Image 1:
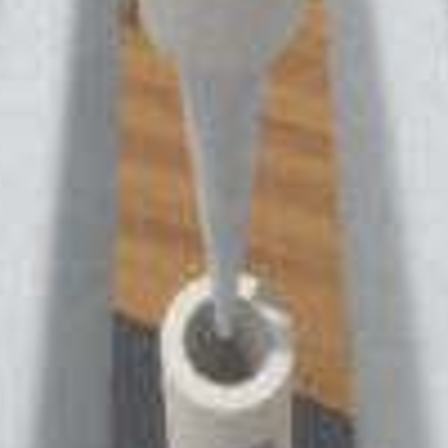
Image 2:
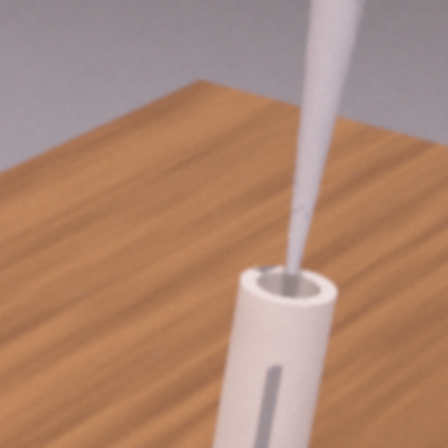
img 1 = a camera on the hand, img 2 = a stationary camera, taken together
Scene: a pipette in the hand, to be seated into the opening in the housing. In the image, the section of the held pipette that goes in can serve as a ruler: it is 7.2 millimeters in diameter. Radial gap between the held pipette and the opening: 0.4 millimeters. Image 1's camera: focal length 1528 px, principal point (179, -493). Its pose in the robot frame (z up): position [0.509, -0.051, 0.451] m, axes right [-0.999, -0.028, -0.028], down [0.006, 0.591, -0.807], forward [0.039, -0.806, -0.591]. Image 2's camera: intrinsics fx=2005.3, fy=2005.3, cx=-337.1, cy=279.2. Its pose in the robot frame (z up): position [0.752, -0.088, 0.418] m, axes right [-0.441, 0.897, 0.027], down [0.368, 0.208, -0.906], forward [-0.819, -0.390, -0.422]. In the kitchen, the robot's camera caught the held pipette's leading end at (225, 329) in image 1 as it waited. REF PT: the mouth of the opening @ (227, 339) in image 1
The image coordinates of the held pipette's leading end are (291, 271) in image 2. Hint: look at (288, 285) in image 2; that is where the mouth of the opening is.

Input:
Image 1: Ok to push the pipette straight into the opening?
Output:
Yes. It's lined up and straight, so slide it straight in.
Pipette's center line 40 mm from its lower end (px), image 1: (221, 54)
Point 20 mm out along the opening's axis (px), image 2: (314, 136)
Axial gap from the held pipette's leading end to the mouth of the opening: 0.20 cm
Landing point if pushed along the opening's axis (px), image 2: (289, 285)
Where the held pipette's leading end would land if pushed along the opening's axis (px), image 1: (225, 340)
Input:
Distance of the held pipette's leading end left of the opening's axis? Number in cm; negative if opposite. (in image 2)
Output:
-0.01
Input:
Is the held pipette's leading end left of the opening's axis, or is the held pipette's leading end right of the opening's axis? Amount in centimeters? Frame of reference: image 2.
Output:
Right, 0.01 cm
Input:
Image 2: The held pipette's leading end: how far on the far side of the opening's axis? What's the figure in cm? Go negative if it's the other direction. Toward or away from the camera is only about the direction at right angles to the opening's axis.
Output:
-0.01
